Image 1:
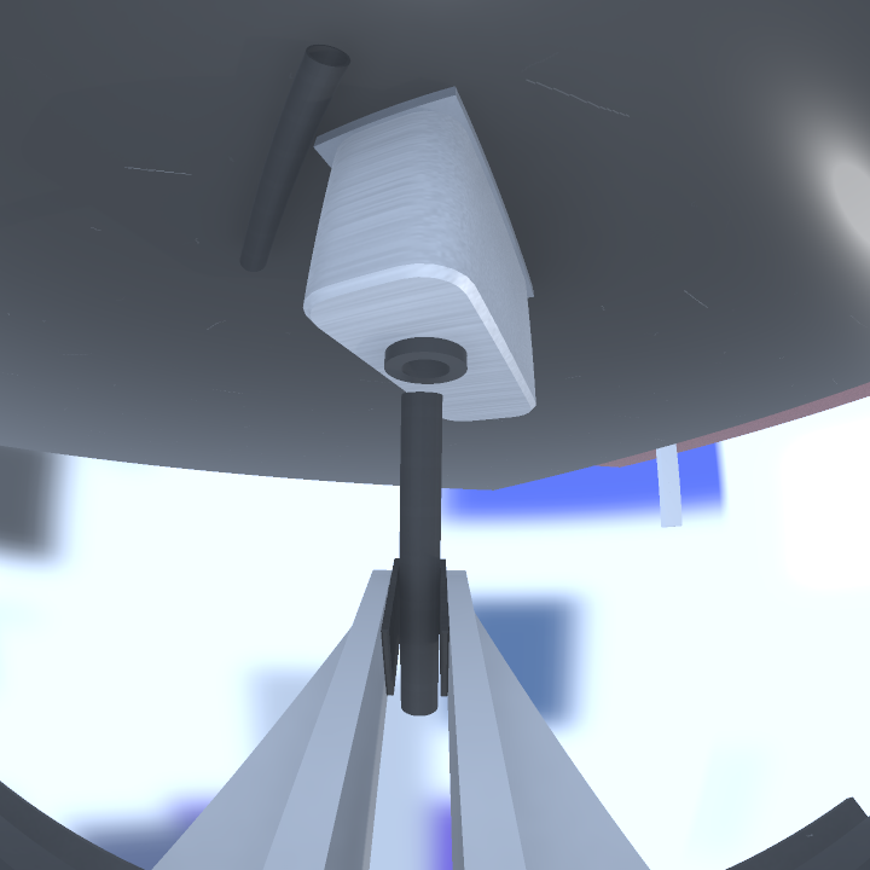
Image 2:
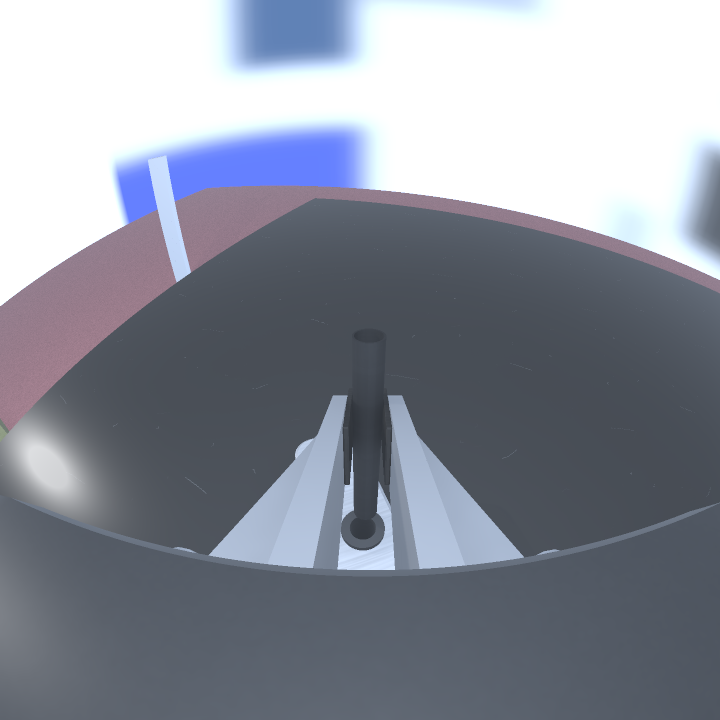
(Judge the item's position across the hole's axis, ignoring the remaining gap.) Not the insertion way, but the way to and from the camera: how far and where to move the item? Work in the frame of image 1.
6 mm closer to the camera
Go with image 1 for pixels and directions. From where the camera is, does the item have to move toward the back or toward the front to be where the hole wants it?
front
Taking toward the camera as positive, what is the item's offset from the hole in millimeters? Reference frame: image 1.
-6 mm
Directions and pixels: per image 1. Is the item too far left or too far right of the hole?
left
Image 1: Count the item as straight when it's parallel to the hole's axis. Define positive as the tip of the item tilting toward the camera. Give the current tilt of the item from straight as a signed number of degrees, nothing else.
11
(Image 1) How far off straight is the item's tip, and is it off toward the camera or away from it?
11°, toward the camera
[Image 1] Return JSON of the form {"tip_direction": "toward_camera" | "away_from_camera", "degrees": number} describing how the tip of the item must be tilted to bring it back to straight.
{"tip_direction": "away_from_camera", "degrees": 11}
